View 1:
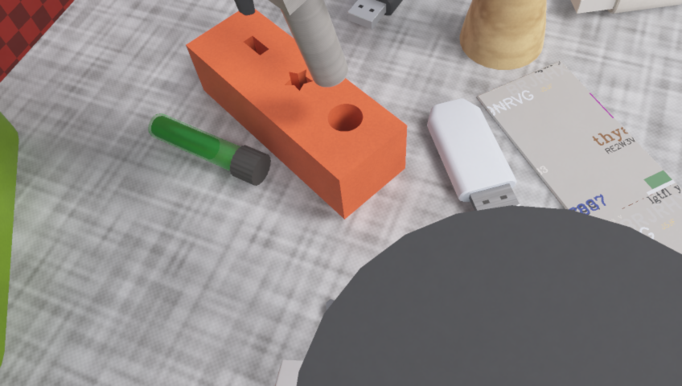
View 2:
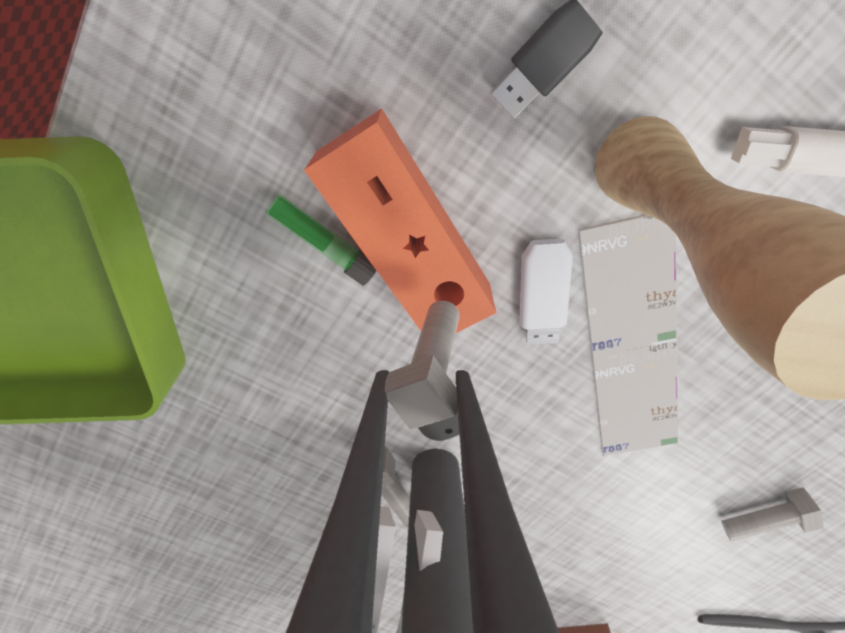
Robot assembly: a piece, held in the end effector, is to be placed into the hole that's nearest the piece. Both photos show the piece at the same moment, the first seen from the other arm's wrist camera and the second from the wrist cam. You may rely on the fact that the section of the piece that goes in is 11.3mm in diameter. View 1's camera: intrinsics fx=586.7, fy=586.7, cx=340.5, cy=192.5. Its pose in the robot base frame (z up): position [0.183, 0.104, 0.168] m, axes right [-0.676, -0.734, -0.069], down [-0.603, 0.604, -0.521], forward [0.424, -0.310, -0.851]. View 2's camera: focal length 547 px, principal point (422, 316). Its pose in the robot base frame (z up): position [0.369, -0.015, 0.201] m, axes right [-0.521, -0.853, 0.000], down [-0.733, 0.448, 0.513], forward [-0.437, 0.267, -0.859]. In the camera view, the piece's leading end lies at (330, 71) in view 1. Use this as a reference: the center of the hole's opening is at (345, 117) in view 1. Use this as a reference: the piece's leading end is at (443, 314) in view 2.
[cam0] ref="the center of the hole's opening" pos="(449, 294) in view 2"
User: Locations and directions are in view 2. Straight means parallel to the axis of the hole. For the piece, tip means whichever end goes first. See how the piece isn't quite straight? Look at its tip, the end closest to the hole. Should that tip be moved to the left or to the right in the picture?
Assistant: Left
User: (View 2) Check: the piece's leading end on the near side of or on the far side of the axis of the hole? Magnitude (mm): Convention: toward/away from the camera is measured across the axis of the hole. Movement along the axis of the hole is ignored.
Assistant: 3 mm to the near side
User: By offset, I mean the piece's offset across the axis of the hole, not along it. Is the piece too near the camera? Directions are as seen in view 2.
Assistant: Yes
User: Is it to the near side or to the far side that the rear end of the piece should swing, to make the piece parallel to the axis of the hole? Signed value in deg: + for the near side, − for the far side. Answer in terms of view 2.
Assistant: +2
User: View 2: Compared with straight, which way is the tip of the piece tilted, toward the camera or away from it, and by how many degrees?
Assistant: Toward the camera, 2°
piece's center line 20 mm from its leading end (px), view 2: (433, 348)
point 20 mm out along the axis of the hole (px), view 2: (451, 321)
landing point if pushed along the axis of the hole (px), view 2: (441, 288)
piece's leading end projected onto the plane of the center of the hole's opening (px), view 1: (335, 112)
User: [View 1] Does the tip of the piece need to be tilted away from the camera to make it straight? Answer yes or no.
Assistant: no
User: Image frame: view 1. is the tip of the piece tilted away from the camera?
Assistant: yes
